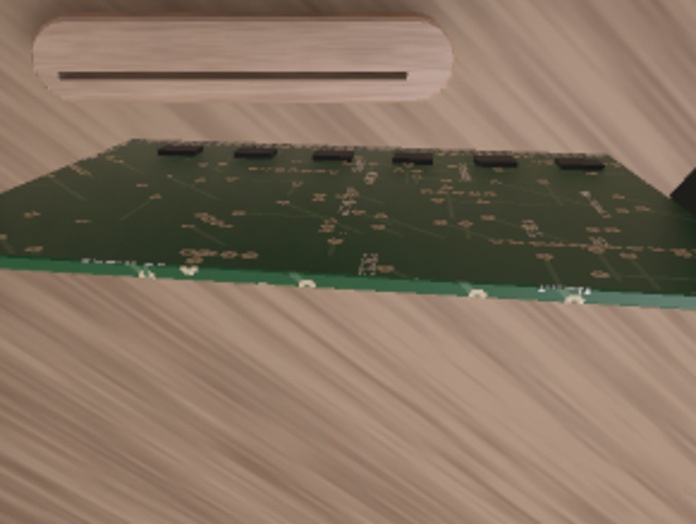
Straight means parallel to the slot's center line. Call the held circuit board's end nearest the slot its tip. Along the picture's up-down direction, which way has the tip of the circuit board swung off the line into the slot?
Downward
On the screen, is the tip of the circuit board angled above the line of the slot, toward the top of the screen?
No
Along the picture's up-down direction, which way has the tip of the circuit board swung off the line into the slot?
Downward
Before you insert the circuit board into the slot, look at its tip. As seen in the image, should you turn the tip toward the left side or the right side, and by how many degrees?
The left side, 7.3 degrees
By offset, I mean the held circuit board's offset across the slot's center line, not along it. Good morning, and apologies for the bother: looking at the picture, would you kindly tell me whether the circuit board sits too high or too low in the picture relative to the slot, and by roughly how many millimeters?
Too low, by 2.4 mm
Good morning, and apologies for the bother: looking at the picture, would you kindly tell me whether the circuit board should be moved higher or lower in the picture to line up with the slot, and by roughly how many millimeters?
Higher, by 2.4 mm
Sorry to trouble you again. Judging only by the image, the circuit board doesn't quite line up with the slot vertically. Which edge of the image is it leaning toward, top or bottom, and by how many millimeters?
Bottom, 2.4 mm
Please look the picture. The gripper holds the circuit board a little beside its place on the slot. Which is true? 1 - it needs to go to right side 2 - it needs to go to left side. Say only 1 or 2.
2
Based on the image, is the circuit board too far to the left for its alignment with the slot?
No
